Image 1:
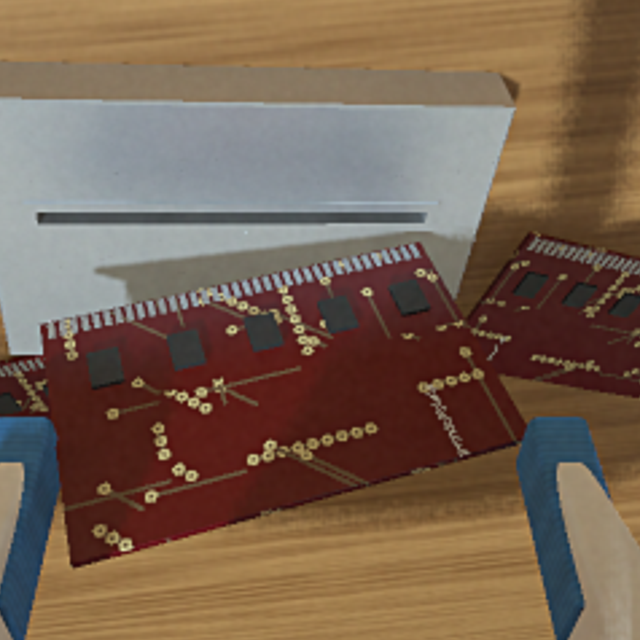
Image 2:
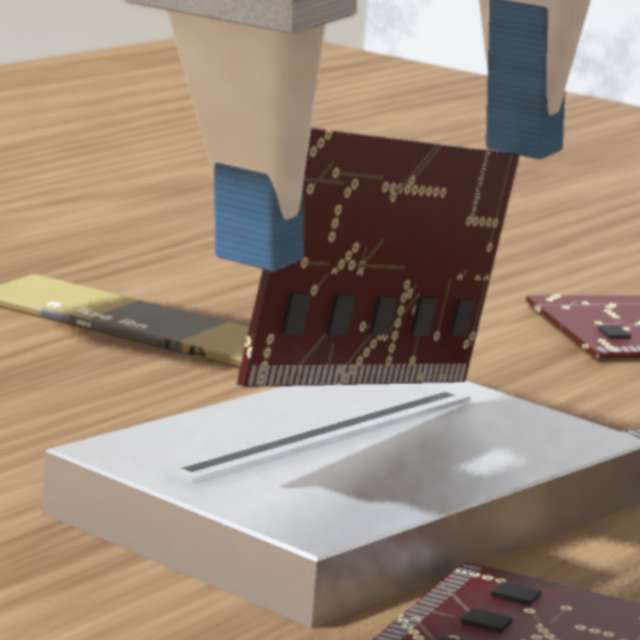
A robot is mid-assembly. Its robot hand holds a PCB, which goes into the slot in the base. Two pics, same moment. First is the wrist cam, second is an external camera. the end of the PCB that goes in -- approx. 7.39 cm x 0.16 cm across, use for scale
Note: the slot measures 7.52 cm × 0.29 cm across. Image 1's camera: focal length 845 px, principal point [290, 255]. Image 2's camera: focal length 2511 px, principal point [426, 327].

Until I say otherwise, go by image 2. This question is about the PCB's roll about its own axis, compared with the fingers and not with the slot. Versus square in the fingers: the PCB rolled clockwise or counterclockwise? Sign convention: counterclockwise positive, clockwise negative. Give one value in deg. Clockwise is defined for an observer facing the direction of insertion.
-0.5

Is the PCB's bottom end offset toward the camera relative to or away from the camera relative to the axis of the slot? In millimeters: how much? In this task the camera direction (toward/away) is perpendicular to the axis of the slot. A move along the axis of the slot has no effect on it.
toward, 4.3 mm

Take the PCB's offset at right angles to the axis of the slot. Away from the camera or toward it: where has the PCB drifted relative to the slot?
Toward it

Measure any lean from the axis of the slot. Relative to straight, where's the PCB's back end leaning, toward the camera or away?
It's leaning away from the camera.

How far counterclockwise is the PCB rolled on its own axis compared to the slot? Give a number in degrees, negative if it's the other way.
4.8

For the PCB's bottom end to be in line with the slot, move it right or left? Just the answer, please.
left

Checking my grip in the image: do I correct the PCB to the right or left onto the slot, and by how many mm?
Left, 5.2 mm

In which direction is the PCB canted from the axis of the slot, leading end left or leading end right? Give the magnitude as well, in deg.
left, 8.3 deg

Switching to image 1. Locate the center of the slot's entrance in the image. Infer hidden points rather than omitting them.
[236, 218]

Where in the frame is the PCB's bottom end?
[238, 283]

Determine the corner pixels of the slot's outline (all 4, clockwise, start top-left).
[37, 212], [425, 212], [422, 223], [39, 224]

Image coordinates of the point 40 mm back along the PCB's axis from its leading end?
[302, 462]

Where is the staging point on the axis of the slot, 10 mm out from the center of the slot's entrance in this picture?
[239, 253]

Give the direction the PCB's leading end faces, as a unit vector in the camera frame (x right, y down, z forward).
[-0.29, -0.69, 0.67]

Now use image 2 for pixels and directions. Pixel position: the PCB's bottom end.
[358, 384]

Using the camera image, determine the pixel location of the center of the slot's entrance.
[326, 429]

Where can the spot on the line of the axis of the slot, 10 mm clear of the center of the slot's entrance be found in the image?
[330, 379]

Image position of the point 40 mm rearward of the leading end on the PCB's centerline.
[407, 176]

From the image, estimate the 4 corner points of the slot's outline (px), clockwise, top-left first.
[181, 467], [444, 391], [455, 395], [193, 472]

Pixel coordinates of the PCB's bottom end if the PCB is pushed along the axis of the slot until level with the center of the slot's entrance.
[353, 439]

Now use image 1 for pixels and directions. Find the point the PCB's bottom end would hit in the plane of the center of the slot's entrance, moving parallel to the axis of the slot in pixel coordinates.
[235, 244]

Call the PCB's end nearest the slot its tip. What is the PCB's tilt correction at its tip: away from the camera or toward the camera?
The tip needs 2.4° away from the camera.

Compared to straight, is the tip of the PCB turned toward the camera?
Yes
